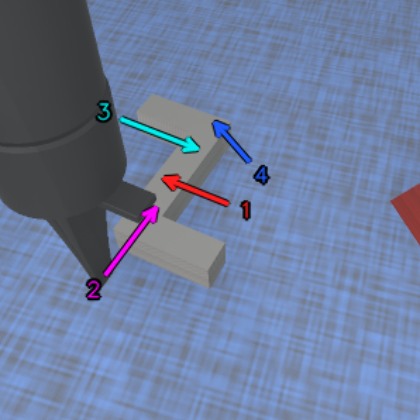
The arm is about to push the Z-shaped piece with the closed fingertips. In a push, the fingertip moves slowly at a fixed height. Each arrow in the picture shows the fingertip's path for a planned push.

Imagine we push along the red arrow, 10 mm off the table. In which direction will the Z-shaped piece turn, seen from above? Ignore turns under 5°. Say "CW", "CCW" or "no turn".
no turn
